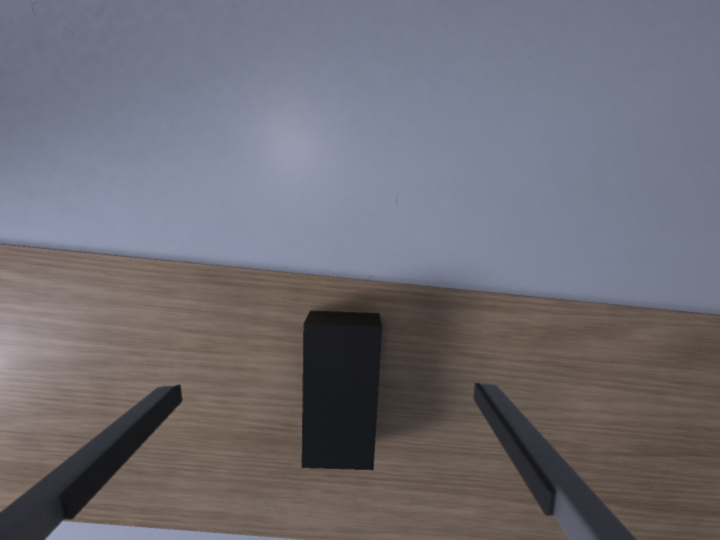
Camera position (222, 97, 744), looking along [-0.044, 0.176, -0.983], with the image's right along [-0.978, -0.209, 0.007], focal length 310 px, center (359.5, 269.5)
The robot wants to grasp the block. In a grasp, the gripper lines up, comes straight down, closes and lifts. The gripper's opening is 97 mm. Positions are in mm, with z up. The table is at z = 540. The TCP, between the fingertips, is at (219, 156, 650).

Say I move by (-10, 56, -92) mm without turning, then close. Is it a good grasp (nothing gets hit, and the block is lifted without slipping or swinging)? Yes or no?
Yes
